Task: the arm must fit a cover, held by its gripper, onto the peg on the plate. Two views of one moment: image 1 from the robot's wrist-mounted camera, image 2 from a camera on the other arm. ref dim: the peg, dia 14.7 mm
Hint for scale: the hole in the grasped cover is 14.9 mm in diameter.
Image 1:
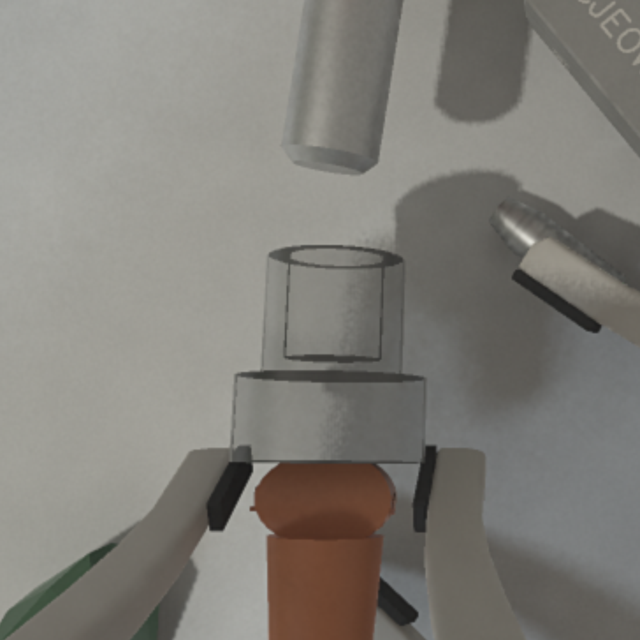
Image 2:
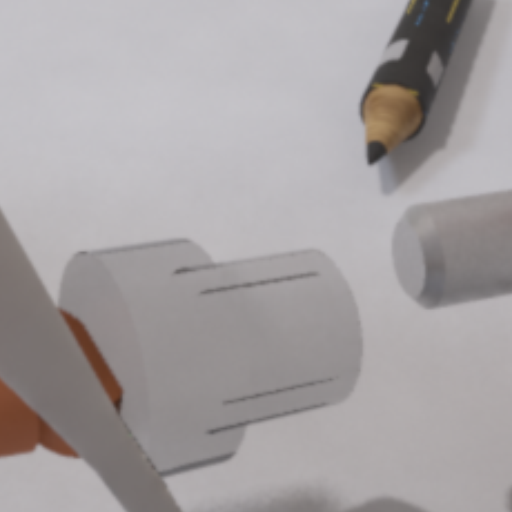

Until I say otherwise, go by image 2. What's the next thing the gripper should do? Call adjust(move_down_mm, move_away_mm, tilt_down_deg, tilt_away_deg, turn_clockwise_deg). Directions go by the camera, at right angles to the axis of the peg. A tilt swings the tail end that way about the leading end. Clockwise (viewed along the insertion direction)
adjust(-6.9, -3.6, 0, 11, 0)
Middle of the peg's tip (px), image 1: (327, 168)
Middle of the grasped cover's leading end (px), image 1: (336, 257)
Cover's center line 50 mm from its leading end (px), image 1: (323, 589)
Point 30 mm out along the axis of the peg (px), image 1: (296, 366)
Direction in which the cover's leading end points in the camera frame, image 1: [0.01, -0.98, 0.18]
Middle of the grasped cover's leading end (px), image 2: (320, 326)
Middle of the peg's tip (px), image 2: (407, 259)
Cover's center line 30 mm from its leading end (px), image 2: (111, 367)
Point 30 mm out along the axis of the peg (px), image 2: (195, 296)
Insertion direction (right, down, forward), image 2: [0.91, -0.18, 0.37]
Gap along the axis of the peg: 12.9 mm
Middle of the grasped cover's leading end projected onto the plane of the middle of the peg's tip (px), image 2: (406, 310)
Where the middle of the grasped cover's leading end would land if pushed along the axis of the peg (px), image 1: (349, 177)
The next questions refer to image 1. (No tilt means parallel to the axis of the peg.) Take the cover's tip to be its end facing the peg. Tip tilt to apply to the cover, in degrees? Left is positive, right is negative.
-6°
